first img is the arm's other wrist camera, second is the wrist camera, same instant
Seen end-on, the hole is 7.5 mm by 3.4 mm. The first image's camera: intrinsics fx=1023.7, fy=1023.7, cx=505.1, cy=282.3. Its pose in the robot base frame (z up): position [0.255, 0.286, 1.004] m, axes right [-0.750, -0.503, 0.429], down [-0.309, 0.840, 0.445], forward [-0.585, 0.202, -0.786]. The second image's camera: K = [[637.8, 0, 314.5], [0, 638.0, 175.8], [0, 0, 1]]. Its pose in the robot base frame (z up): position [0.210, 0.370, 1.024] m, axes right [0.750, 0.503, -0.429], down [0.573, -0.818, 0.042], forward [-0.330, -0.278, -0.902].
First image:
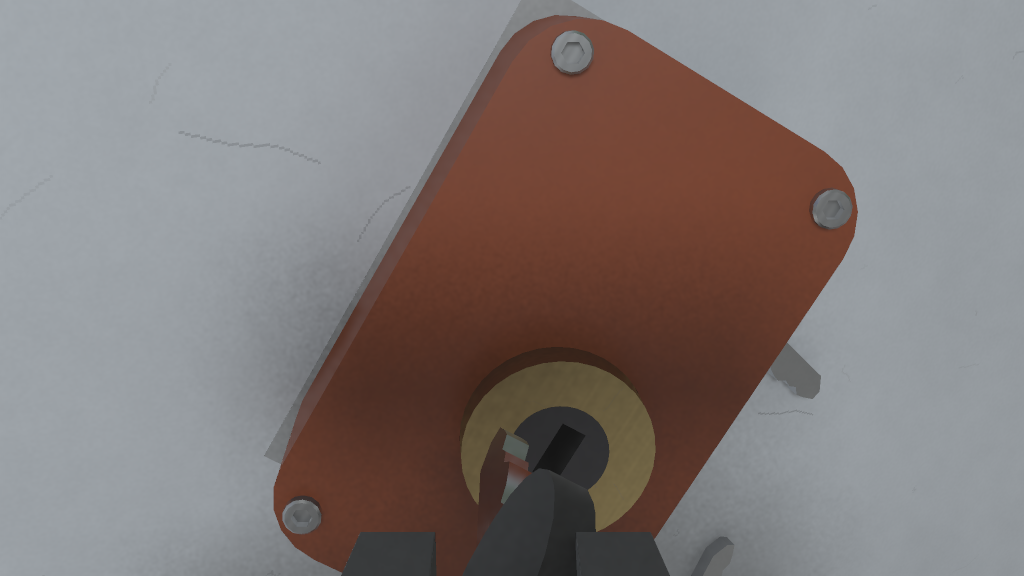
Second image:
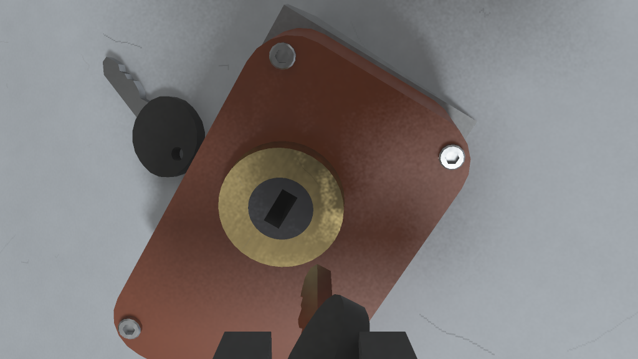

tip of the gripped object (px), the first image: [506, 440]
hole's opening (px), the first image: [558, 453]
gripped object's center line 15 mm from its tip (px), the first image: [506, 505]
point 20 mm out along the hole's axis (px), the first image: [580, 533]
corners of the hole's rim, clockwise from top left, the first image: [562, 423], [585, 435], [554, 483], [532, 471]
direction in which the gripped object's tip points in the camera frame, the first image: [0.00, -0.28, 0.96]
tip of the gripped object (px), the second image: [314, 275]
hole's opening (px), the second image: [280, 209]
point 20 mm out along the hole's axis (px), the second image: [266, 249]
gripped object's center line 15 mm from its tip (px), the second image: [314, 317]
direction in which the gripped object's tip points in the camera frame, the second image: [0.00, -0.28, 0.96]
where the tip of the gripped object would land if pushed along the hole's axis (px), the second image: [318, 247]
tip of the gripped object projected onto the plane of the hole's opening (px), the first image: [499, 396]
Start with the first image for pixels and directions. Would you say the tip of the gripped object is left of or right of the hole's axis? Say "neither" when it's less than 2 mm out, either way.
left
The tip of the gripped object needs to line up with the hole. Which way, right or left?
right
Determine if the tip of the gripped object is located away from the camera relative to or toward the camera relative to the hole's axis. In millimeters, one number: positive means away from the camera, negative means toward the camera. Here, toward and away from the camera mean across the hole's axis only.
-9.3
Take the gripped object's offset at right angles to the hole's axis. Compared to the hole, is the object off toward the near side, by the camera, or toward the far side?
Toward the near side, 9.3 mm.
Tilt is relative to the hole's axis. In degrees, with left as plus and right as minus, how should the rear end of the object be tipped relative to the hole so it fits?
-4°
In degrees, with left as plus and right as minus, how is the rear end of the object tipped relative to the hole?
+4°
